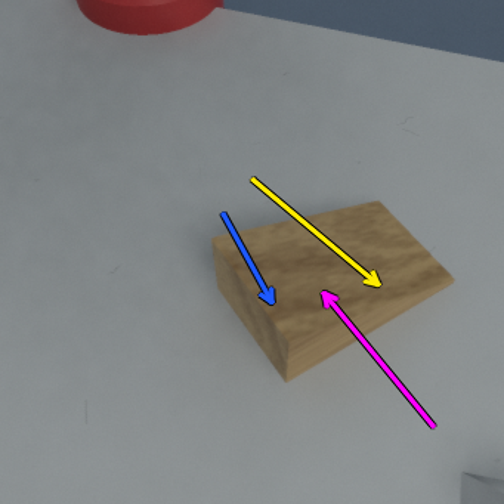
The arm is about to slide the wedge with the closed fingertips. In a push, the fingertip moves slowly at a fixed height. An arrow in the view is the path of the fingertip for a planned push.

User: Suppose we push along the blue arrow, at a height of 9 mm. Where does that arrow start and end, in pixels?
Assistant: From (223, 214) to (271, 302)

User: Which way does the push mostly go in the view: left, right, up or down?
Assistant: down

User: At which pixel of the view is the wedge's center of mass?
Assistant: (314, 283)

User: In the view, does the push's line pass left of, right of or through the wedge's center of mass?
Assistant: Left of it

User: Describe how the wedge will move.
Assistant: It slides, and turns counterclockwise by about 30° (seen from above).
